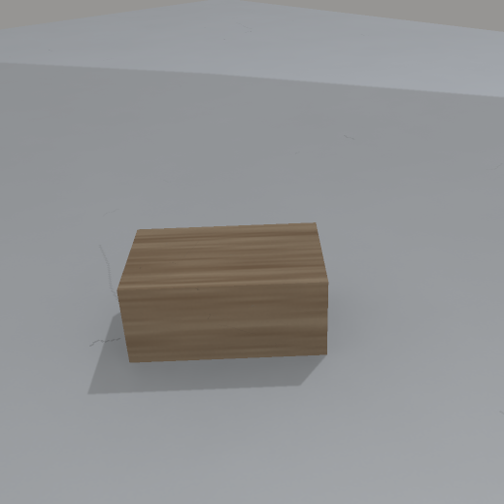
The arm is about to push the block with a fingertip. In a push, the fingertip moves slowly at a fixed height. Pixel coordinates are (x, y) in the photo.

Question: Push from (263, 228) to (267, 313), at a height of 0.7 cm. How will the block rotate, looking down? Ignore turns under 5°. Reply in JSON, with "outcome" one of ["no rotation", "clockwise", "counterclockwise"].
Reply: {"outcome": "clockwise"}
